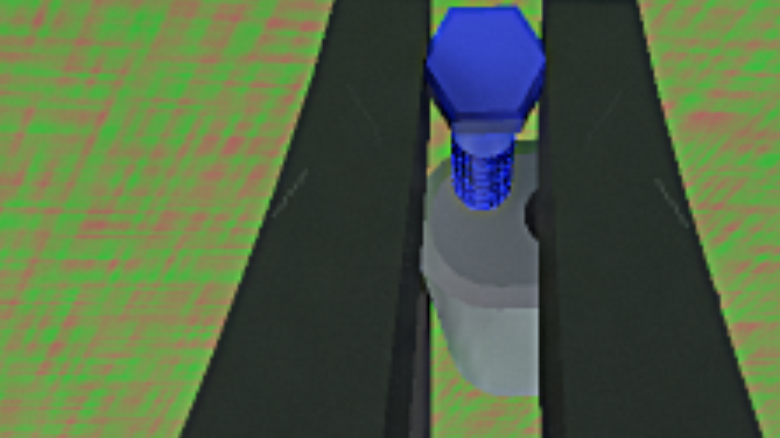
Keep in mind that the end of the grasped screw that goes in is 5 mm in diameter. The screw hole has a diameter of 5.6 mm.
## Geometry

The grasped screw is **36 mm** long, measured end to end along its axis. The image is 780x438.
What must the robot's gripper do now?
Swing the grasped screw's back end 2.0° to the left, pivoting on its leading end. Shift the grasped screw 6.3 mm to the right and 1.9 mm toward the bottom of the picture. Then guide it straight in.
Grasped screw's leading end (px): x=482, y=181
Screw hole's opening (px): x=556, y=214
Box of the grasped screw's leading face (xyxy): [453, 153, 510, 210]
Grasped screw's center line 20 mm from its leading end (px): x=483, y=121
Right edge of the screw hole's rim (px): x=589, y=214
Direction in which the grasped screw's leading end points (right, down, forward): [-0.03, 0.32, 0.95]
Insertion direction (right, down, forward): [0.00, 0.33, 0.95]

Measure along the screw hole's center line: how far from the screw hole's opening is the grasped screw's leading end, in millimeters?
Can't tell exactly when looking along the axis: probably 1 to 18 mm. A side view would help.
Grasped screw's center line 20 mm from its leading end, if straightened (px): x=474, y=120
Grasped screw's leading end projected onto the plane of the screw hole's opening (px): x=483, y=192
